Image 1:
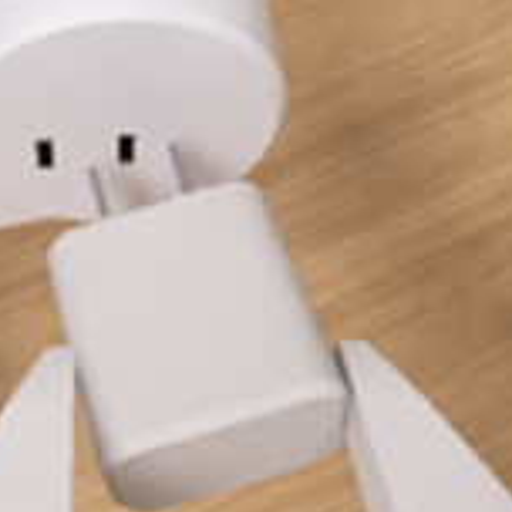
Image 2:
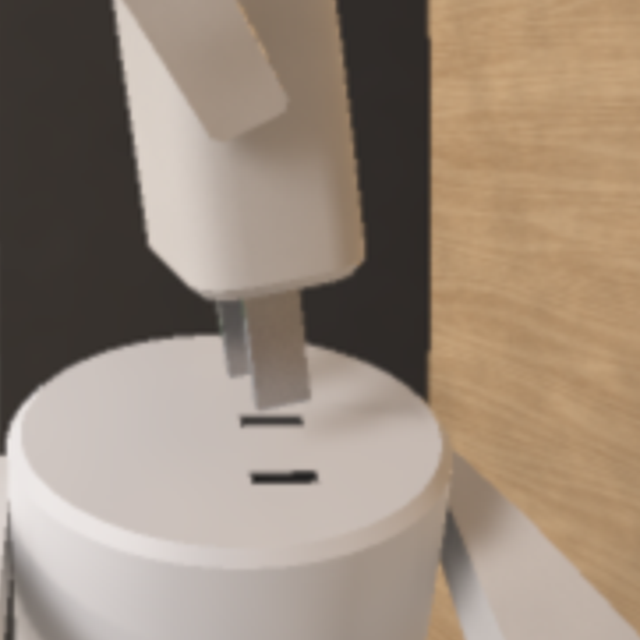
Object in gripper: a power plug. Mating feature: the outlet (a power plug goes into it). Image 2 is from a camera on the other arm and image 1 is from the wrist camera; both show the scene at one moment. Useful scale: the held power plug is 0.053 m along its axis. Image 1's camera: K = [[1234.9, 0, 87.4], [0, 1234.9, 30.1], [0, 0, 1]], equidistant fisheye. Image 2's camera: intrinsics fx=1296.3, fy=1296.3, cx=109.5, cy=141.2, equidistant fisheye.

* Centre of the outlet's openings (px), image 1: (85, 151)
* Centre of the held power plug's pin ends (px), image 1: (134, 167)
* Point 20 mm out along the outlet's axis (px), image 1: (93, 261)
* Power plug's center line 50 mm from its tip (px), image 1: (225, 438)
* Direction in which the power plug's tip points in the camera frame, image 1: [-0.20, -0.61, 0.76]
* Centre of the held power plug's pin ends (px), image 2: (267, 388)
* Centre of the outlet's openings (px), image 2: (277, 448)
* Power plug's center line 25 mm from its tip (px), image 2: (241, 180)
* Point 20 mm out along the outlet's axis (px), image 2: (287, 287)
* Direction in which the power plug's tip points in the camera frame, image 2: [0.14, 0.98, 0.15]
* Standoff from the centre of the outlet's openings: 3.9 mm
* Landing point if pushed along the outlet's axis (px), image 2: (265, 417)
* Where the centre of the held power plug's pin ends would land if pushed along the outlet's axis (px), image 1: (132, 146)
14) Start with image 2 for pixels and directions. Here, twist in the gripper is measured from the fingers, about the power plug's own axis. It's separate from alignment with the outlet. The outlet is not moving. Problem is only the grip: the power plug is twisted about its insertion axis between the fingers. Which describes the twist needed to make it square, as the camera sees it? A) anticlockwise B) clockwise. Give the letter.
B
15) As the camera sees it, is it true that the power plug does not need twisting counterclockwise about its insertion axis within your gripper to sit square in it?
Yes
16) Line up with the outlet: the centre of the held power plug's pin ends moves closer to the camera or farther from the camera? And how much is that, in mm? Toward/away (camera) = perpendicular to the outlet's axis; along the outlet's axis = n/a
Closer, 7.1 mm
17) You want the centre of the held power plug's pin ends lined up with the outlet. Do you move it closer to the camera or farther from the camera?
Closer
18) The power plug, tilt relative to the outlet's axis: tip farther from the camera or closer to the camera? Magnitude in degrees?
Closer, 8°
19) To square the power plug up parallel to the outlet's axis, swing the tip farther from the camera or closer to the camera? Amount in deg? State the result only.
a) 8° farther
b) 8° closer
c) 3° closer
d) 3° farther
a
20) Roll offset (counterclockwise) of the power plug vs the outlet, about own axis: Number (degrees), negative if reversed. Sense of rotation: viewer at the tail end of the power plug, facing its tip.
10
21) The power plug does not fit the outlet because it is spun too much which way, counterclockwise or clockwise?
counterclockwise
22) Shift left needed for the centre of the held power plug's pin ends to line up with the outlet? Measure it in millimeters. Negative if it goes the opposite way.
-1.6
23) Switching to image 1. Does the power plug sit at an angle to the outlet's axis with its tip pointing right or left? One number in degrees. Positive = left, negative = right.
9
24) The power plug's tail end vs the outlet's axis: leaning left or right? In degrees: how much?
Right, 9°
